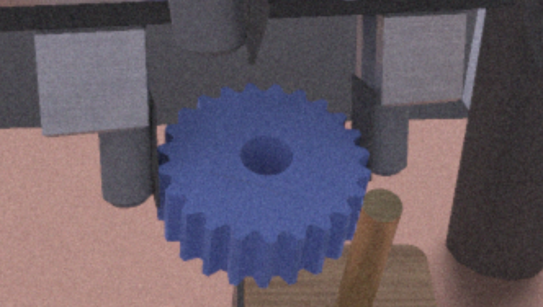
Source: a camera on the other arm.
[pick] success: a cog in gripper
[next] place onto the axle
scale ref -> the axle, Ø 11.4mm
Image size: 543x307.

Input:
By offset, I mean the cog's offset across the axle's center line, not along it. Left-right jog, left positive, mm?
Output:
-31 mm
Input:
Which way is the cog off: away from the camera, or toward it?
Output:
toward
